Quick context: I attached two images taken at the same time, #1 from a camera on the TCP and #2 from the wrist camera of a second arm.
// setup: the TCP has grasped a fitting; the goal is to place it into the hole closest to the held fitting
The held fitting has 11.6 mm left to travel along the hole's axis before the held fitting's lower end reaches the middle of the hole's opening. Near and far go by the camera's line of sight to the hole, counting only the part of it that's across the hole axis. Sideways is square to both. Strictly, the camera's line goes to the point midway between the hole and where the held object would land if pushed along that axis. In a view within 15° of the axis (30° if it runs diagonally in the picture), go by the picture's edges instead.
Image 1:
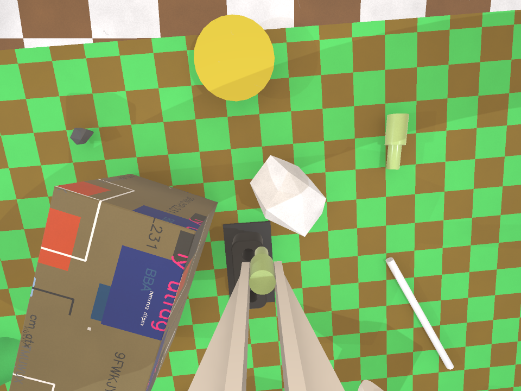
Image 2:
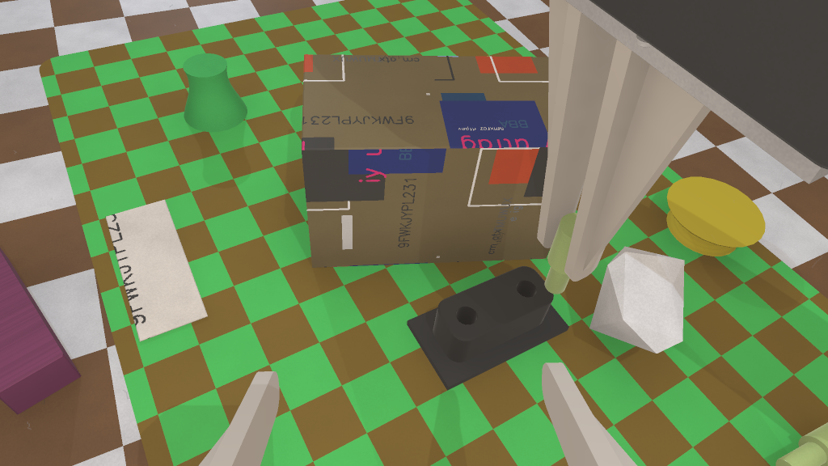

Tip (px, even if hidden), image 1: (261, 252)
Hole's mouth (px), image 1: (248, 254)
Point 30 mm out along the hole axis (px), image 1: (247, 272)
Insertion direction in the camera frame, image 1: [-0.03, -0.17, 0.99]
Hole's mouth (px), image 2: (526, 288)
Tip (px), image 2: (554, 285)
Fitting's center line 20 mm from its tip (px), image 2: (565, 259)
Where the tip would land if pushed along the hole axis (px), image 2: (548, 299)
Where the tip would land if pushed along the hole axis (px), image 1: (261, 246)
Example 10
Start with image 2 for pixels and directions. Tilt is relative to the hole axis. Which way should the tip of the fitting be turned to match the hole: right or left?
Left
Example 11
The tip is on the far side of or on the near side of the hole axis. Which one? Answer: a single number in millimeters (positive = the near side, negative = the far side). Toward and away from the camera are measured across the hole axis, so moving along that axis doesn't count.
1.1
